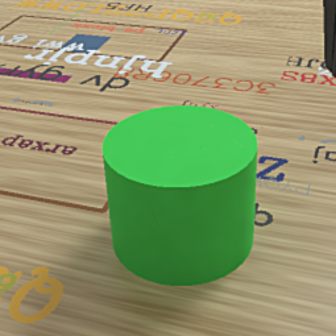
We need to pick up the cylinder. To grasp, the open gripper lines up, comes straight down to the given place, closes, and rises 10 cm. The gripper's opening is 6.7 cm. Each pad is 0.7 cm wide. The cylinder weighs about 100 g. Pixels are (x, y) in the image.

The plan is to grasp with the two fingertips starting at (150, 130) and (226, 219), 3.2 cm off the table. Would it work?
Yes.
